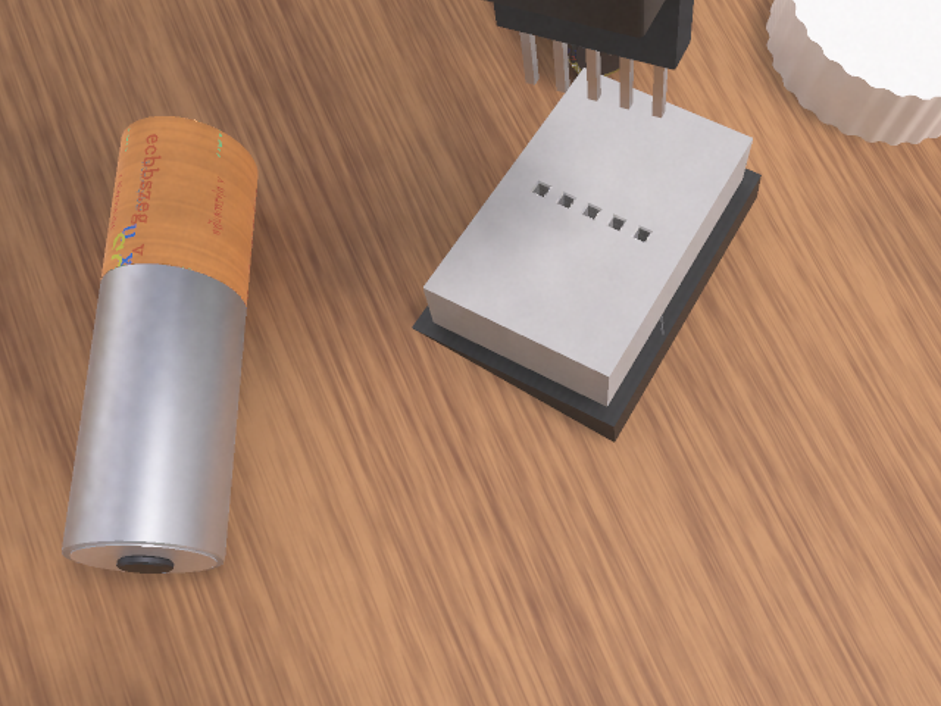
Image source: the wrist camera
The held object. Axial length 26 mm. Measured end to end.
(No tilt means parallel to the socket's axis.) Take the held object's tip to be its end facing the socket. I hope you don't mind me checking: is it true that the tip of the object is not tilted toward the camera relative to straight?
No

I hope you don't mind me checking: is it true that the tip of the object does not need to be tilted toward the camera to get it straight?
Yes

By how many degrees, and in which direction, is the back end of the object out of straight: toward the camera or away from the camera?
5°, away from the camera

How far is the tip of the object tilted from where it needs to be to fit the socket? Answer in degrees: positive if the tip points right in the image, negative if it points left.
+3°

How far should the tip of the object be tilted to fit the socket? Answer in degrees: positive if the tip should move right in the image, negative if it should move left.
-3°

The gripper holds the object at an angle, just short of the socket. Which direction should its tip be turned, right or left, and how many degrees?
Left, 3 degrees

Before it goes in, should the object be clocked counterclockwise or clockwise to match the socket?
clockwise

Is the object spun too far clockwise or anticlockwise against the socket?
anticlockwise
